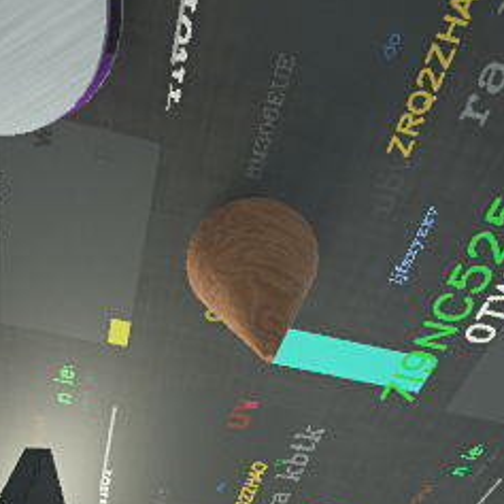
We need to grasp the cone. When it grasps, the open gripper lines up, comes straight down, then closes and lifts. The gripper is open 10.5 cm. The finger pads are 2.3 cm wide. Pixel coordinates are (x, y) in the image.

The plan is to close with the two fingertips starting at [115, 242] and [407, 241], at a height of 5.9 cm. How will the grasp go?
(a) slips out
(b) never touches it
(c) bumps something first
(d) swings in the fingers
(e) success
b
